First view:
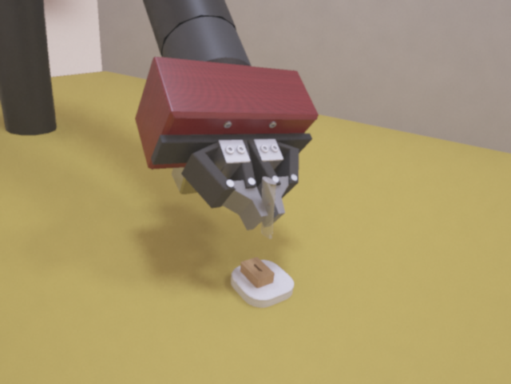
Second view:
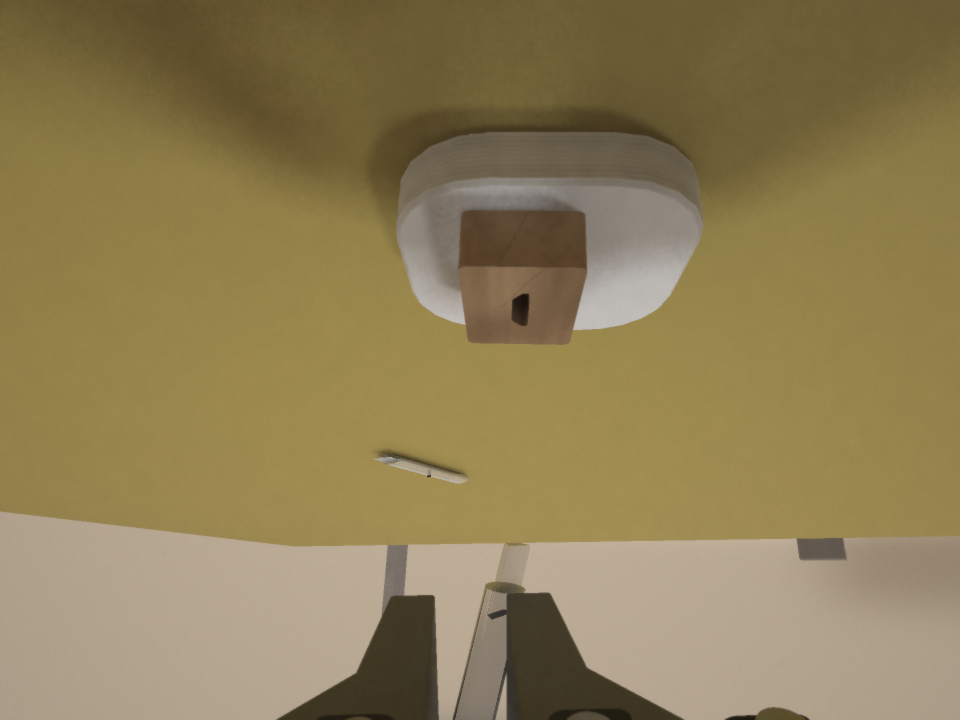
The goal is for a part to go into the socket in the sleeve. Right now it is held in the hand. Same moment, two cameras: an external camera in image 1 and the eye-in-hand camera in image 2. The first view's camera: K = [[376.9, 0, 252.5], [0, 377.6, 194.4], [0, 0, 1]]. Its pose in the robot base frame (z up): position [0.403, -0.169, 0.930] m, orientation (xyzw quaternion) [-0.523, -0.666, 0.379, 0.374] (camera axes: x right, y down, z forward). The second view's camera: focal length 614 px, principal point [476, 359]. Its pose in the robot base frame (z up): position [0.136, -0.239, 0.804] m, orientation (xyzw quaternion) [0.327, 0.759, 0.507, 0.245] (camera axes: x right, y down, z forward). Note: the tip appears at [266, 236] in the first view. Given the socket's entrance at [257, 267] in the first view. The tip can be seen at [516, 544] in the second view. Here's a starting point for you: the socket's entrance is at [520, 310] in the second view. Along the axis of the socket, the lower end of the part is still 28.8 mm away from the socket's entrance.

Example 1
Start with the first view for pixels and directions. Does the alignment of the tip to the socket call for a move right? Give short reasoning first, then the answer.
Tip at [266, 236], socket at [257, 267]
Gap along the axis ≈ 28.8 mm
Pushed straight in, it lands at [261, 271]
Its miss has a component of 4.1 px right
Scale that way ≈ 1.43 px/mm
Offset = 4.1 / 1.43 = 2.9 mm
Final answer: No
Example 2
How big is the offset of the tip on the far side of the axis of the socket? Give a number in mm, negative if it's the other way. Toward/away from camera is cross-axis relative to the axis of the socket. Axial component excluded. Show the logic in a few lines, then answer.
The first view: tip at [266, 236], socket at [257, 267]
The second view: tip at [516, 544], socket at [520, 310]
Let g be the gap along the axis, d the offset away from the first view's camera, and s the offset to the right in the first view
s ≈ 2.9 mm
In the first view it looks 21.1 mm out along the axis: 0.8 g + 0.59 d = 21.1
In the second view it looks 27.8 mm out along the axis: 0.9 g - 0.33 d + 0.29 s = 27.8
Solving: g = 28.8 mm, d = -3.2 mm
Final answer: -3.2
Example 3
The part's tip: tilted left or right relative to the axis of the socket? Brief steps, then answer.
Tip at [266, 236]
30 mm back along its center line: [268, 202]
If it were straight, that would be at [271, 195]
The difference has a component of 2.7 px left
At about 1.62 px/mm, that's 2.7 / 1.62 = 1.7 mm
Its back end leans asin(1.7 / 30) = 3° that way, so its tip points right
Final answer: Right
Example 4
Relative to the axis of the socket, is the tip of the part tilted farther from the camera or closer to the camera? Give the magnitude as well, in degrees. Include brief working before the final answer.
If it were straight, the part would be seen about 58° from end-on
It's seen about 42° from end-on
Its back end leans 58 - 42 = 16° closer to the camera, so its tip points farther from the camera
Final answer: Farther, 16 degrees
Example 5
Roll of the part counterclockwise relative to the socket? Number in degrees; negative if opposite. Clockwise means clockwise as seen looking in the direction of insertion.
18
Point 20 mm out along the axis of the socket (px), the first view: [260, 243]
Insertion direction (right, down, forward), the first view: [-0.10, 0.90, 0.43]
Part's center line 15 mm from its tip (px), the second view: [485, 675]
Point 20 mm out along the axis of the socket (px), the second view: [517, 463]
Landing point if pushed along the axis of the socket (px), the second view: [519, 324]
